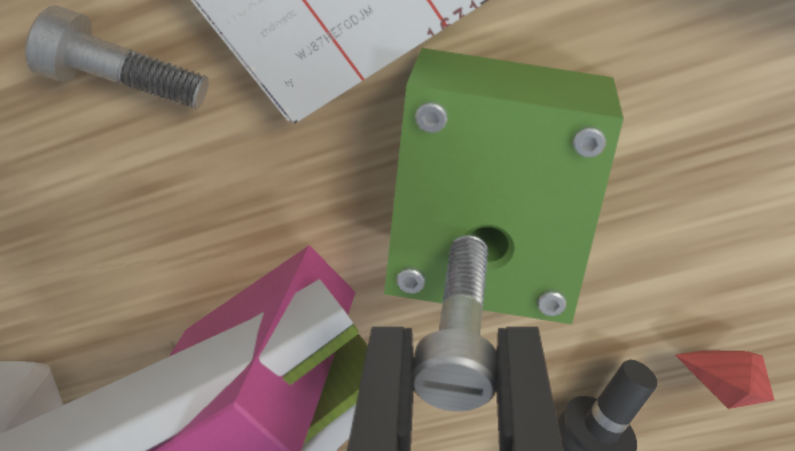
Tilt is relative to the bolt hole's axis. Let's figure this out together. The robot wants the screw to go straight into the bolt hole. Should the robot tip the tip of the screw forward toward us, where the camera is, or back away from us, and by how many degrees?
Back away from us, 11 degrees.
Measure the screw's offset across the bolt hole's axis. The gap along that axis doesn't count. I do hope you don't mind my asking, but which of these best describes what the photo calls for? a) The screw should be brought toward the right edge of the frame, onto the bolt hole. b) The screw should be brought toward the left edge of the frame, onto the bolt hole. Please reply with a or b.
a
